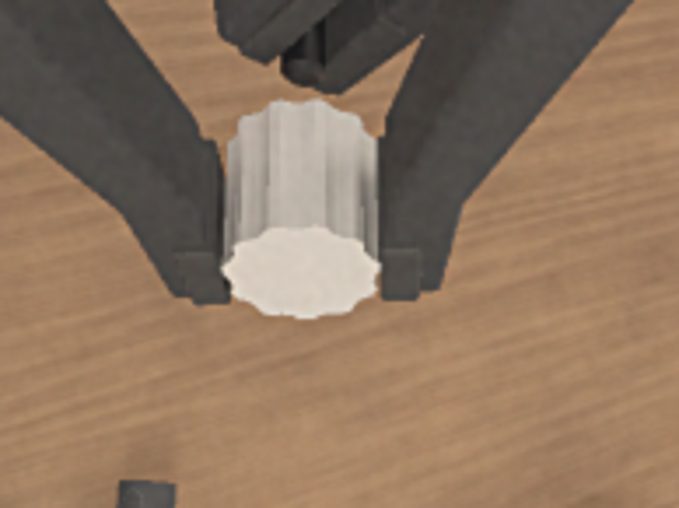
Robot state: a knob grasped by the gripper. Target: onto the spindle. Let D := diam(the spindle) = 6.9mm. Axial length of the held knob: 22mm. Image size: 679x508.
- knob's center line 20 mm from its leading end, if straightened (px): (304, 278)
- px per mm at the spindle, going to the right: 6.6
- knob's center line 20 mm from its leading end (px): (302, 261)
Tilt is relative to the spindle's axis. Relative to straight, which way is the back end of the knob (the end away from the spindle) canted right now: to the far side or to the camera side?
Camera side
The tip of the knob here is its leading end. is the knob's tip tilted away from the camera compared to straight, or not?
yes
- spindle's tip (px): (303, 79)
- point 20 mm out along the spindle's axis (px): (304, 200)
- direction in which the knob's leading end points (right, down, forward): [-0.04, -0.88, 0.48]
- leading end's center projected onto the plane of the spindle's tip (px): (302, 73)
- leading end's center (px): (303, 151)
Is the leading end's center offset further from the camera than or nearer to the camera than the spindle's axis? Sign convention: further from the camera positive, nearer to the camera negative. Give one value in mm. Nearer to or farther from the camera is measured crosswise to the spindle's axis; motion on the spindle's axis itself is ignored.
-1.6
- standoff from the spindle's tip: 12.9 mm
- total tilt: 14°
